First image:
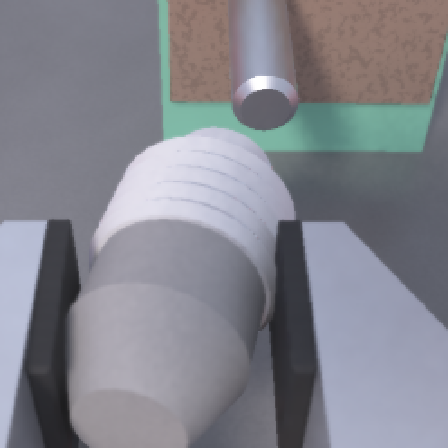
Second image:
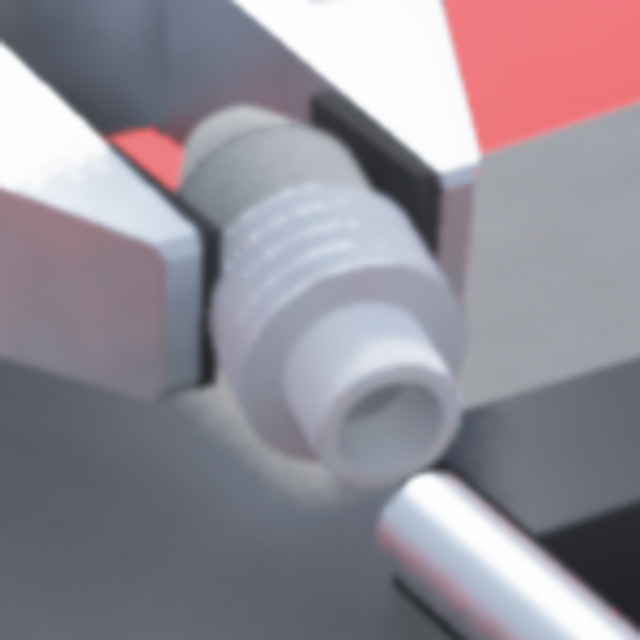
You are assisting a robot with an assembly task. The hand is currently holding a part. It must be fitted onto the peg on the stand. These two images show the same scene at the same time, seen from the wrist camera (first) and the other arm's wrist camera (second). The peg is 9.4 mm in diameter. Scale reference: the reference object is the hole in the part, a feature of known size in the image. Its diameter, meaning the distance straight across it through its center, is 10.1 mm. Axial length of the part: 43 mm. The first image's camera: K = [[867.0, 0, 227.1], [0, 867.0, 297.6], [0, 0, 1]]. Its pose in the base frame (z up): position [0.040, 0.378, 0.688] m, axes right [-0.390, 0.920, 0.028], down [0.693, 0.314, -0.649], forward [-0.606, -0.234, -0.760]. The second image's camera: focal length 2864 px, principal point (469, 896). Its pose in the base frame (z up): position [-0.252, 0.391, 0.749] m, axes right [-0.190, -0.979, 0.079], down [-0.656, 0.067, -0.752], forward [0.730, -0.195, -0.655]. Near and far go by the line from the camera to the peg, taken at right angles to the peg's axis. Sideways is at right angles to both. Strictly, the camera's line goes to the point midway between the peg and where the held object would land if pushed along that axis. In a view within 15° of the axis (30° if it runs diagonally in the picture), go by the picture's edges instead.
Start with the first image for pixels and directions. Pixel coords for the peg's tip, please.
(265, 109)
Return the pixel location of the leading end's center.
(221, 172)
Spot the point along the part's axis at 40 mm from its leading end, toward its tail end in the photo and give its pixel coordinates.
(137, 406)
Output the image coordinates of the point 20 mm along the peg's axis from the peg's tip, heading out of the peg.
(274, 209)
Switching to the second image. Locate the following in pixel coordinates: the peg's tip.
(413, 516)
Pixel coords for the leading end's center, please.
(390, 427)
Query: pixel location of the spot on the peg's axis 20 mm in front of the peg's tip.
(286, 405)
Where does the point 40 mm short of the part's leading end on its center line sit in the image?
(244, 175)
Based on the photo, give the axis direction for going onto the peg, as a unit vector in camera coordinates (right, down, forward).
[0.58, 0.57, -0.59]
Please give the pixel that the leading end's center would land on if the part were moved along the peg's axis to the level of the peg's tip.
(475, 499)
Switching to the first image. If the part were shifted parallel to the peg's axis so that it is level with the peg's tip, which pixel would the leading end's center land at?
(219, 110)
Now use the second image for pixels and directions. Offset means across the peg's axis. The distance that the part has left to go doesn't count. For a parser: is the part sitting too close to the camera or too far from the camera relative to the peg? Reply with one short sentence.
It is too far from the camera.
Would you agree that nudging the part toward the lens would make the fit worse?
No
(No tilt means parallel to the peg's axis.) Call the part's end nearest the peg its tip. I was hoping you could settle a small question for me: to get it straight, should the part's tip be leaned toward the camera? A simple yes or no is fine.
No
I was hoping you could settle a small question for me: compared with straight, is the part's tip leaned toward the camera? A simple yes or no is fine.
Yes
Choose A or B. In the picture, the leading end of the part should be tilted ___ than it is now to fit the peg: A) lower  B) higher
B
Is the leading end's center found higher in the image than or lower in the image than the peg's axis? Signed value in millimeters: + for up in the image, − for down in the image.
4.5
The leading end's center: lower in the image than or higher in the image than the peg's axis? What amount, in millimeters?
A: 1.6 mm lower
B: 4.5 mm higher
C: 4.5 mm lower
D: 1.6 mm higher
B
